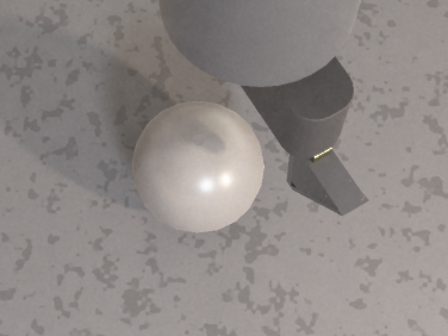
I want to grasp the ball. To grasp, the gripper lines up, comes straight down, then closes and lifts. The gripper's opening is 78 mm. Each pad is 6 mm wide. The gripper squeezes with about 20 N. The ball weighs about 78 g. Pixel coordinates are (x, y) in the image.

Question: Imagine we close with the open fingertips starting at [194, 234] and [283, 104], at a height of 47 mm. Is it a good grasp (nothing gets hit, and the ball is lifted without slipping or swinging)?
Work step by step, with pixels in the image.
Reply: Way in: clear.
The fingers overlap it by 10 mm from their tips.
They meet a corner or a slope.
That's too steep for friction to hold.
Answer: No.
